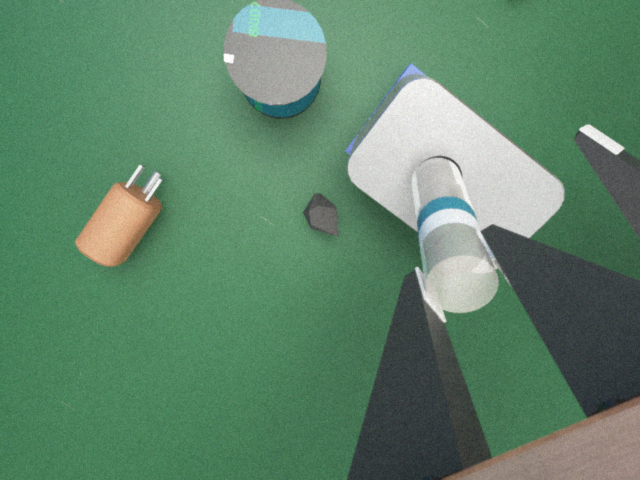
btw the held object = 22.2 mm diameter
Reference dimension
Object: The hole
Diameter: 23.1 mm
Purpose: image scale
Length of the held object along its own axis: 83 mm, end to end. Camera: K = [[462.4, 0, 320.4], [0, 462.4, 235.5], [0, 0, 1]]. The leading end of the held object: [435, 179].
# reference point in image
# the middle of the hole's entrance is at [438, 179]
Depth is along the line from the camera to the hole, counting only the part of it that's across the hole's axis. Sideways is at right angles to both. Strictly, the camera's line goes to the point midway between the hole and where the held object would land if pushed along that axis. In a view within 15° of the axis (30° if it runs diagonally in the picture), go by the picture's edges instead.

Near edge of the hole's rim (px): [428, 157]
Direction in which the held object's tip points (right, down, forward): [0.12, -0.50, 0.86]
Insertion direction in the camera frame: [0.13, -0.36, 0.92]
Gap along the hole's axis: 7.9 mm
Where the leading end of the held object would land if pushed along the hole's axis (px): [434, 175]
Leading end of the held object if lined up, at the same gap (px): [439, 183]
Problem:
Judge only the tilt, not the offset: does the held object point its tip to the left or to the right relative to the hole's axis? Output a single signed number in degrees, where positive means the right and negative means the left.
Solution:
4
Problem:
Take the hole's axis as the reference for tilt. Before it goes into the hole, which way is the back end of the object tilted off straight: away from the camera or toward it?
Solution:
The back end is tilted 9° away from the camera.
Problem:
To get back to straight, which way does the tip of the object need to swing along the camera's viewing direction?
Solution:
Away from the camera
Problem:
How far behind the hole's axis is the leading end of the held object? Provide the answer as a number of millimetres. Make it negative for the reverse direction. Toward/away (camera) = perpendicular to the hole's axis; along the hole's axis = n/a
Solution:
-2.5
